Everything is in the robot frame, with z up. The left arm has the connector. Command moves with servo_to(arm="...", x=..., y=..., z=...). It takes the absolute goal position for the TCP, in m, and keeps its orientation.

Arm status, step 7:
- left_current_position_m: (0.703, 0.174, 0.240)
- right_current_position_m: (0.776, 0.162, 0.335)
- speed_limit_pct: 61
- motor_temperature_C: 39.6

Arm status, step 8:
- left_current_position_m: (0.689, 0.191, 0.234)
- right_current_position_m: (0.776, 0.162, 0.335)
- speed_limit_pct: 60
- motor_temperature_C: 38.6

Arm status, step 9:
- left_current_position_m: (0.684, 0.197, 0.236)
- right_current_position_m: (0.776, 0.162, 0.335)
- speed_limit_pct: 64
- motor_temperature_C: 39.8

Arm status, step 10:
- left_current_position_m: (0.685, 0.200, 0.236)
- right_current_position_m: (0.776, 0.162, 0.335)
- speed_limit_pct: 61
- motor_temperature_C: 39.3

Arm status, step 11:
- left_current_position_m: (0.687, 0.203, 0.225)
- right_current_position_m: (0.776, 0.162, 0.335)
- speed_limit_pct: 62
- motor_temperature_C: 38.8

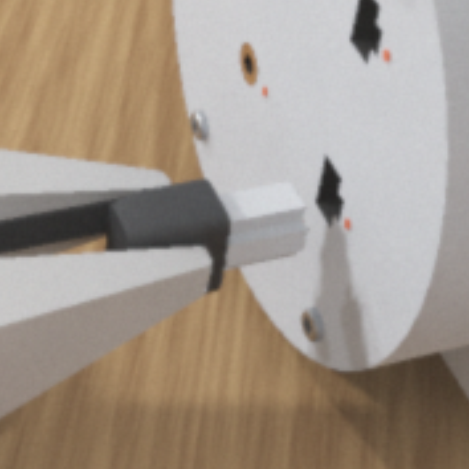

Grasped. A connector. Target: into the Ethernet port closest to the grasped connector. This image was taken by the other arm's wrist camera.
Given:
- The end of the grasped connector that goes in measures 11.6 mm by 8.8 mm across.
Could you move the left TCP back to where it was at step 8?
servo_to(arm="left", x=0.689, y=0.191, z=0.234)
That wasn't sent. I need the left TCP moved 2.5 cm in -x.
servo_to(arm="left", x=0.662, y=0.203, z=0.225)
